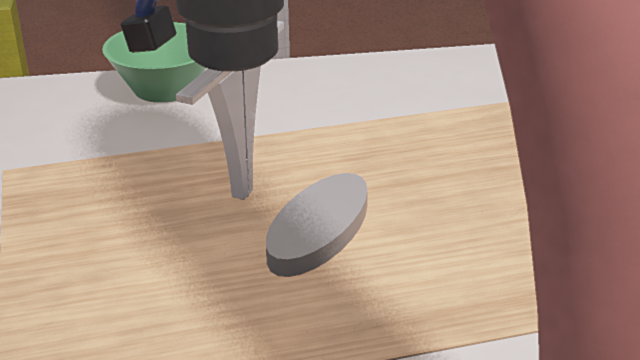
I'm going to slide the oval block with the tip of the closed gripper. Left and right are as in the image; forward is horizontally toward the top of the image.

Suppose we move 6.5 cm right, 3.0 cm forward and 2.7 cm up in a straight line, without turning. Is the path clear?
Yes
